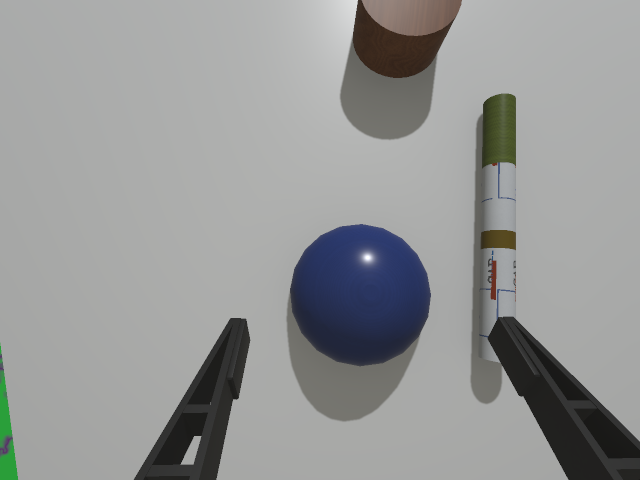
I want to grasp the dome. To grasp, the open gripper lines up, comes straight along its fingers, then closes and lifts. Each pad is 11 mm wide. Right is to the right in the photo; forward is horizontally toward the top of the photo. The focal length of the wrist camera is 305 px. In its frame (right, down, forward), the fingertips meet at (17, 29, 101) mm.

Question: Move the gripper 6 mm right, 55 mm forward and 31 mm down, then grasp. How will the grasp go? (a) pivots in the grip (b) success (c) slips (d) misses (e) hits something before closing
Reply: d

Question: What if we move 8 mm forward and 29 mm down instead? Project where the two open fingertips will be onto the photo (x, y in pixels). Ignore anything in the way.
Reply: (263, 302) and (451, 301)

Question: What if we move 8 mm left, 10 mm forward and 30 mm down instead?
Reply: (245, 297) and (433, 296)

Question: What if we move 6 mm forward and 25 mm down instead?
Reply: (262, 305) and (455, 305)

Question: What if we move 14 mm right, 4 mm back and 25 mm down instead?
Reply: (295, 330) and (490, 329)
